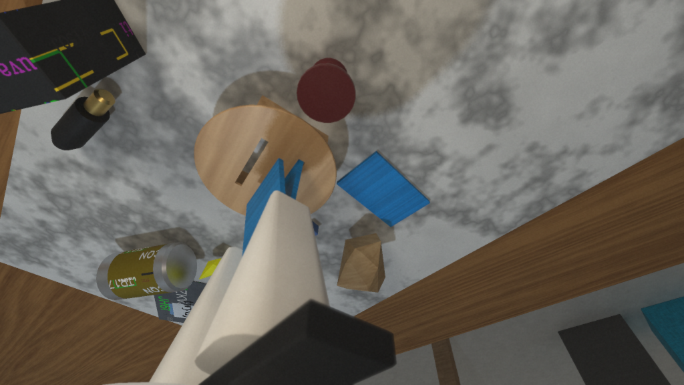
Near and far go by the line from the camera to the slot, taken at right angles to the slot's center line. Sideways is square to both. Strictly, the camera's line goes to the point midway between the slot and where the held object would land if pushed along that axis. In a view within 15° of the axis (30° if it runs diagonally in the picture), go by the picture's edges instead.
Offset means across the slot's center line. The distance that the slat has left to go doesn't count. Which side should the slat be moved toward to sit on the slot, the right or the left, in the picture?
left
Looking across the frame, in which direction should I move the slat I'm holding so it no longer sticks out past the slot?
To the left.
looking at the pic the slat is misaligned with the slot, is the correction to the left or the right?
to the left
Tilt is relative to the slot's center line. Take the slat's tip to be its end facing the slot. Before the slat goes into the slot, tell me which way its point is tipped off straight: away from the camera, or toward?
Away
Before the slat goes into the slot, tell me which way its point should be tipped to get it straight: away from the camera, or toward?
Toward
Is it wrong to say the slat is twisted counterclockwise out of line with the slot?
Yes
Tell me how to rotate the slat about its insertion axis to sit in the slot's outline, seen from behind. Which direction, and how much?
Counterclockwise, 2.4 degrees
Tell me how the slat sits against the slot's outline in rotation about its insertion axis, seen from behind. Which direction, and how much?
Clockwise, 2.4 degrees
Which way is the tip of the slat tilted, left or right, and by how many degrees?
Left, 10.0 degrees
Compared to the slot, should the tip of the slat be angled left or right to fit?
Right.
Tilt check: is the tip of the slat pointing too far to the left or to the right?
left
